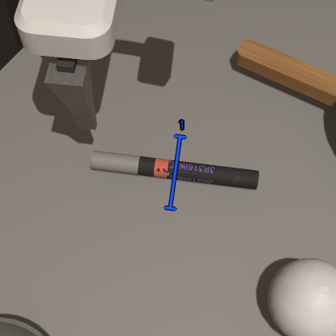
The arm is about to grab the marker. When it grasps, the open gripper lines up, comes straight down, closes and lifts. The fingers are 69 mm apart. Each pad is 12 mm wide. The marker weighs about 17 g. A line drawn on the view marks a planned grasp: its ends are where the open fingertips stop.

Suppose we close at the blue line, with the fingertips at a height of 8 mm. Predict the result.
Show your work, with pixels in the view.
Open fingertips: (170, 208) and (180, 136)
Way in: clear.
The fingers overlap it by 9 mm from their tips.
Width at the pads: 15 mm
Once gripped, the pads press on it head-on.
Weight: about 17 g
Center of mass: (173, 169), 2 mm horizontally from the middle of where it's gripped
The pads can hold that.
Answer: It's held firmly, and lifts cleanly.
